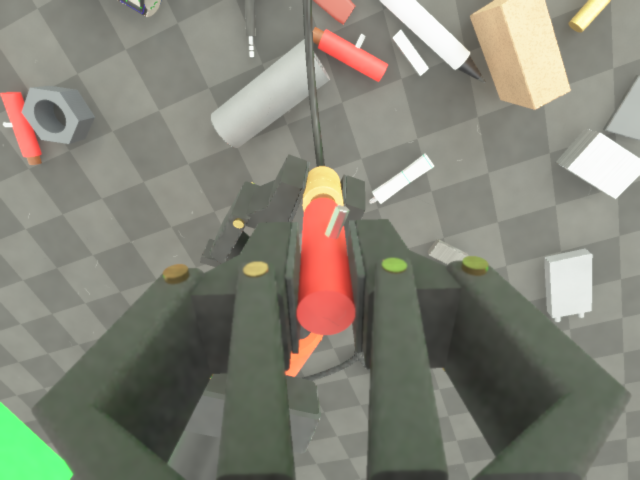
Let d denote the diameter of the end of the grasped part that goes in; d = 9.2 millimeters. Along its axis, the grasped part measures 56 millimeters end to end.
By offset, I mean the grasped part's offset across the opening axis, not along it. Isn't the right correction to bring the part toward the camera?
No
